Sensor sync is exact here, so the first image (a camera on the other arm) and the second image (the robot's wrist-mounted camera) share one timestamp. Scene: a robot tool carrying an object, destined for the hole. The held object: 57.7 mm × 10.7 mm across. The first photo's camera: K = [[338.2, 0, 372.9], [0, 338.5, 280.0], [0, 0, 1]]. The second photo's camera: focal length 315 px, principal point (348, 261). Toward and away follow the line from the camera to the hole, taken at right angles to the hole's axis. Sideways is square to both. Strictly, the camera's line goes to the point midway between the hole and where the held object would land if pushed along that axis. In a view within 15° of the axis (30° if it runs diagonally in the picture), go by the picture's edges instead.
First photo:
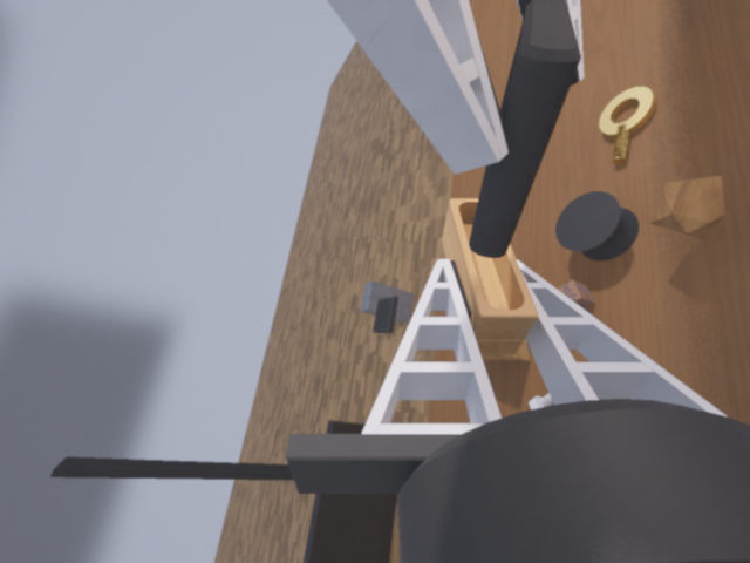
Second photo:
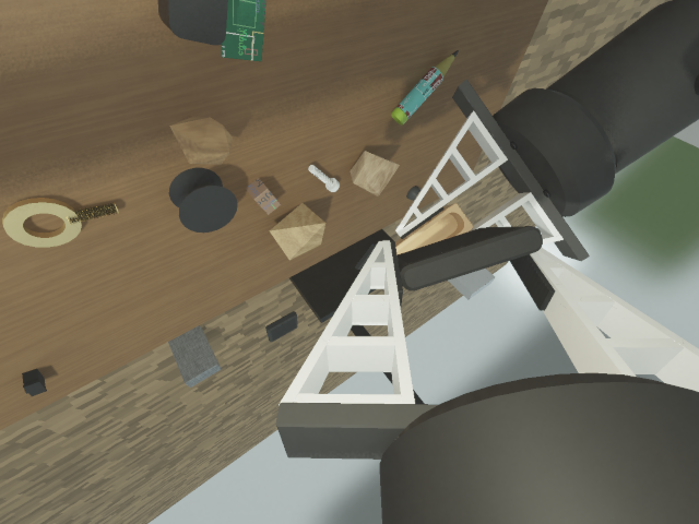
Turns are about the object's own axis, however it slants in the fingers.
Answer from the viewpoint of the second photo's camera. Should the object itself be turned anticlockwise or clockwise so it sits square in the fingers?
Clockwise
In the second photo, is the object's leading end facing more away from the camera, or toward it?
Away
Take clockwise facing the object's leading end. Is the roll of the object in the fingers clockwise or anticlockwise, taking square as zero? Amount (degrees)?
18.1 degrees clockwise
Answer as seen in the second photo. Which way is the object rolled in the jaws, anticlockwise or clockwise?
Anticlockwise
